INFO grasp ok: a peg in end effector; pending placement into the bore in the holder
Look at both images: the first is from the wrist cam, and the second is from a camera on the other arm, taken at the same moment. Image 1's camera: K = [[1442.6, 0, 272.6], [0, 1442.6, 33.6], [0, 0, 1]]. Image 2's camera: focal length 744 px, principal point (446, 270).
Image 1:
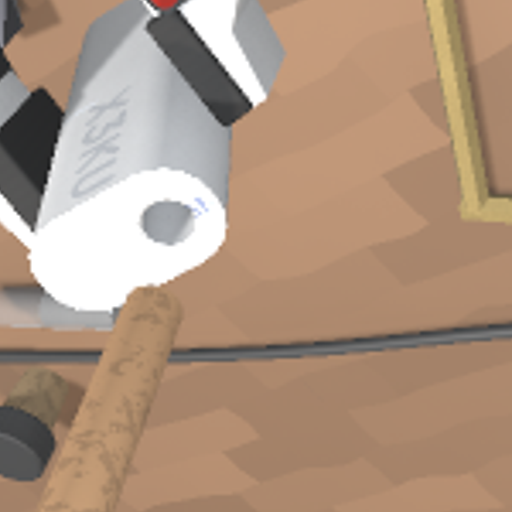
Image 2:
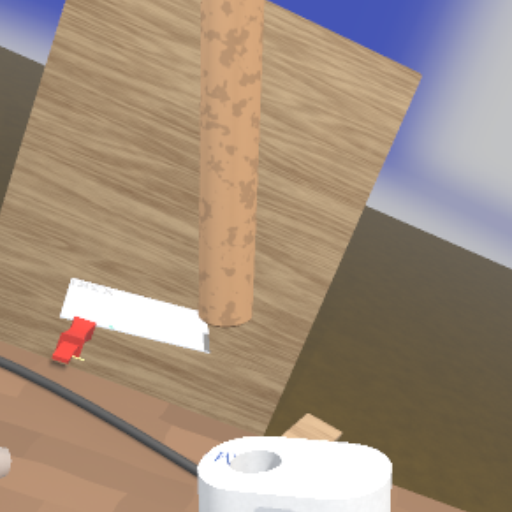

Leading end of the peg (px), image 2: (225, 317)

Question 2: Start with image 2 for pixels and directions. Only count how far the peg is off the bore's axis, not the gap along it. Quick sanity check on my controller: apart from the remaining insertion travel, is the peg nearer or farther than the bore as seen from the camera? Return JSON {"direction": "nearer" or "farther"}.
{"direction": "nearer"}
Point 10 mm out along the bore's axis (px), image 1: (163, 267)
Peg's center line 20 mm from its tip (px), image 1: (115, 409)
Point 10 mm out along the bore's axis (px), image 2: (254, 401)
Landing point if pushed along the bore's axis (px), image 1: (167, 195)

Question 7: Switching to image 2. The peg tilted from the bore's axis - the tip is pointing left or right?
Left

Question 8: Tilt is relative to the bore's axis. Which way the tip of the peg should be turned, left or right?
It should be turned to the right.
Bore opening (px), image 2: (255, 459)
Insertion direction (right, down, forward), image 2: [-0.05, 0.97, 0.24]
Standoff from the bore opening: 24.8 mm
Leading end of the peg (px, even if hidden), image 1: (154, 306)
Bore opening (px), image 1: (168, 224)

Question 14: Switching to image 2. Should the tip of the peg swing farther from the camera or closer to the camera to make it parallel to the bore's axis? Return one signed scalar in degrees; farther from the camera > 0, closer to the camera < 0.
-9
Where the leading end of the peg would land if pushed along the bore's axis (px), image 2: (229, 470)

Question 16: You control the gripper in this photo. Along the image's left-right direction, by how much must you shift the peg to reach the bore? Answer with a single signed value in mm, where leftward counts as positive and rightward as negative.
-4.1 mm

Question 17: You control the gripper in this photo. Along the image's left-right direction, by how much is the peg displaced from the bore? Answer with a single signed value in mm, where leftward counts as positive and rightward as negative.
+4.1 mm
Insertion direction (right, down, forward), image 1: [0.00, -0.47, 0.88]
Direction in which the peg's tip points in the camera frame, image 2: [-0.13, 0.92, 0.37]
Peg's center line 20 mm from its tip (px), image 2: (228, 186)

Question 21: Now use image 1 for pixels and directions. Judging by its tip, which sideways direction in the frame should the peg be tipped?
Left

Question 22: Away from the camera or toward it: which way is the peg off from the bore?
toward

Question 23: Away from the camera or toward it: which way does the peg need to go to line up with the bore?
away
